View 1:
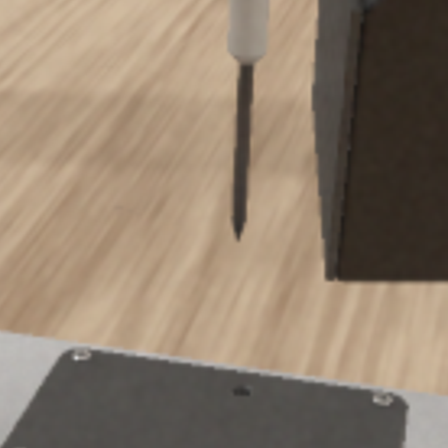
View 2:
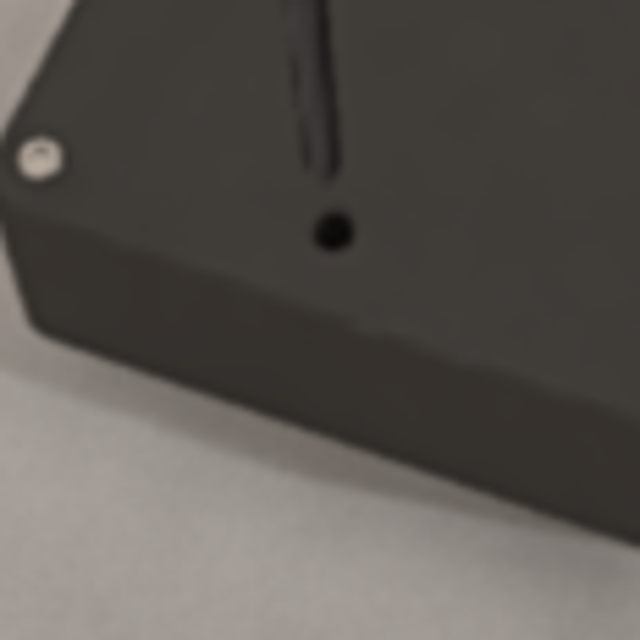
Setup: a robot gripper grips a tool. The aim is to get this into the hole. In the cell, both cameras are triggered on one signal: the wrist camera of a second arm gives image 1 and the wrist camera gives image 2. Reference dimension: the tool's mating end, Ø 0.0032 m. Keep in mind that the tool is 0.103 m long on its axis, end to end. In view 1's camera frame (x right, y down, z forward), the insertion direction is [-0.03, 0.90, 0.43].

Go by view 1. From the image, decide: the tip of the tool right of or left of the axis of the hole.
left

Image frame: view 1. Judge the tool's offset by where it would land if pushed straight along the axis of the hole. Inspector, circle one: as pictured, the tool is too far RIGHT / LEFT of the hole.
Left

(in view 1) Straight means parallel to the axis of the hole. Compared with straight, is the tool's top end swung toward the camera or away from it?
The top end is swung away from the camera.

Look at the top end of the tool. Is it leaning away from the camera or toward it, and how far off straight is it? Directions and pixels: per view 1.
Away from the camera, 3 degrees

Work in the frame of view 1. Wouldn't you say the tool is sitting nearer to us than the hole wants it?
No

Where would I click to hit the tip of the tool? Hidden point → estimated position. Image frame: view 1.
(237, 241)

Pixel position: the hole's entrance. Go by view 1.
(241, 389)

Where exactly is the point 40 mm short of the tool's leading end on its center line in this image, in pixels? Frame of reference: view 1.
(246, 56)

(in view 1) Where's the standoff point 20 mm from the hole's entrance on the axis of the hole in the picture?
(245, 306)

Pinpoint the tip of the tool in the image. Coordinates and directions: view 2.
(325, 185)

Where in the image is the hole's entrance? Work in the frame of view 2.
(333, 228)

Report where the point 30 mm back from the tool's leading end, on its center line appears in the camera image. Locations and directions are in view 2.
(306, 12)

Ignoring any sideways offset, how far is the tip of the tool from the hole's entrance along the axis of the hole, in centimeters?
2.95 cm

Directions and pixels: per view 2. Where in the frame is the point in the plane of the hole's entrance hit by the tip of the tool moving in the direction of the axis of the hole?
(335, 336)

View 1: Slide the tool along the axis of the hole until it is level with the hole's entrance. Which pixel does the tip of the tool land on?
(231, 364)
